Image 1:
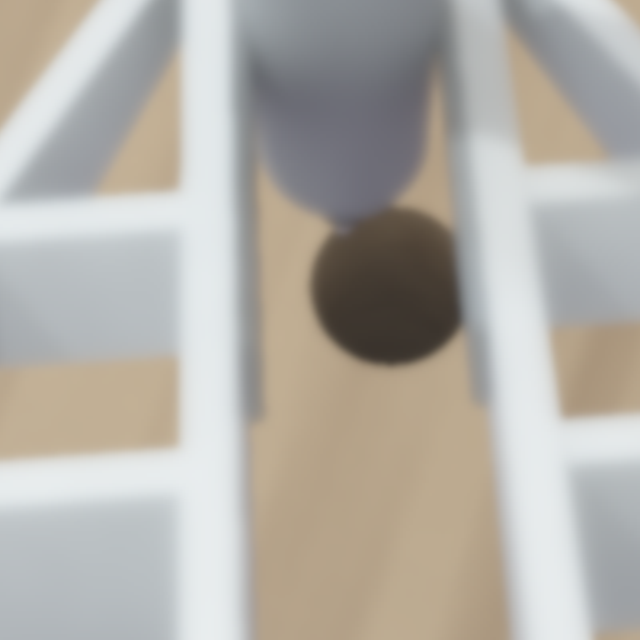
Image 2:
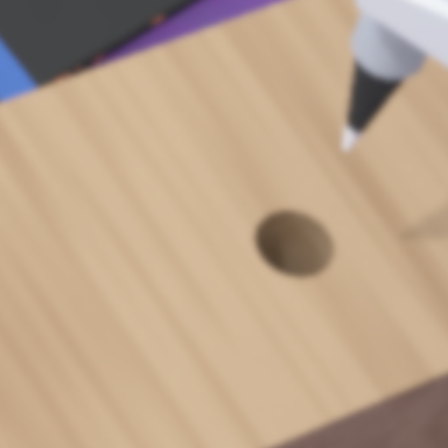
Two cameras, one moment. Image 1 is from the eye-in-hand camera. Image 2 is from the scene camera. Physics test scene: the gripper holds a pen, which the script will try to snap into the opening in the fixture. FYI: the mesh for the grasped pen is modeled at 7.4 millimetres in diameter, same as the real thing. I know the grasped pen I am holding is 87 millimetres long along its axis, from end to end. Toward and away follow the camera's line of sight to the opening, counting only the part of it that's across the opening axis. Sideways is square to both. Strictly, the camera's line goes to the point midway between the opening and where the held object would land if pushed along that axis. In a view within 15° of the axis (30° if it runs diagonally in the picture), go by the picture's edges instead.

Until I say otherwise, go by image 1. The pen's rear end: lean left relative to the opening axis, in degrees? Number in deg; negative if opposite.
-1
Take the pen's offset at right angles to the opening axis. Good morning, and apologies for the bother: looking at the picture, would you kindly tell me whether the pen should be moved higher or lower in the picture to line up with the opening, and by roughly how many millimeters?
Higher, by 1.9 mm
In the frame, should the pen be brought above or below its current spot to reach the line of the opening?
Above
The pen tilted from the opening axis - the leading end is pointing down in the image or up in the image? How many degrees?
0°
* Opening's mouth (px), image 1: [391, 285]
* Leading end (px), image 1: [342, 225]
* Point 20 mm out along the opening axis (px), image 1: [388, 186]
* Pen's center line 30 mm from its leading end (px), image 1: [343, 23]
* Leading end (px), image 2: [346, 148]
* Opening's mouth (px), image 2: [294, 243]
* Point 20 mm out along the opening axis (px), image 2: [343, 125]
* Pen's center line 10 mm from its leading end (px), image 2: [374, 82]
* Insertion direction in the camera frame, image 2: [-0.19, 0.45, 0.87]
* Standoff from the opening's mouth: 20.0 mm
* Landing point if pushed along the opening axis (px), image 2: [296, 266]
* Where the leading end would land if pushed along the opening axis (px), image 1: [350, 320]
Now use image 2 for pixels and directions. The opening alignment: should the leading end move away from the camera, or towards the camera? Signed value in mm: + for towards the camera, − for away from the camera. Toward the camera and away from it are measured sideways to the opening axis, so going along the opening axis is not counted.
-2.7
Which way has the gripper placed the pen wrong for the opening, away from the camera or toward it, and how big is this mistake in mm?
Toward the camera, 2.7 mm.
